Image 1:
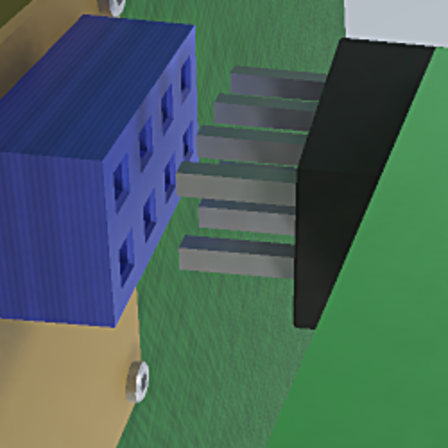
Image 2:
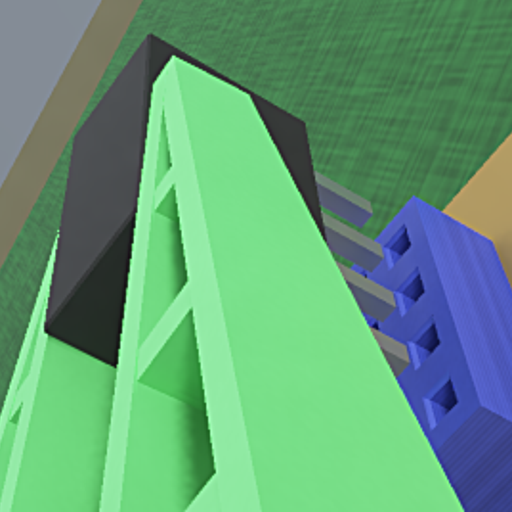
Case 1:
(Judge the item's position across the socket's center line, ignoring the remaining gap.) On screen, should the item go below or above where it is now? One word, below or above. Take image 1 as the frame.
below
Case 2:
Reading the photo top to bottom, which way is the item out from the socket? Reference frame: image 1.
Toward the top
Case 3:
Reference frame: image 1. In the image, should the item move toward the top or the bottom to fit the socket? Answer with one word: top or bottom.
bottom
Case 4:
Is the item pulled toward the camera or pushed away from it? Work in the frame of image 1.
pushed
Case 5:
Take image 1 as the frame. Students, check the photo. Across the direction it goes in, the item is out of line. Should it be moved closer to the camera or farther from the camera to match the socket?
Closer
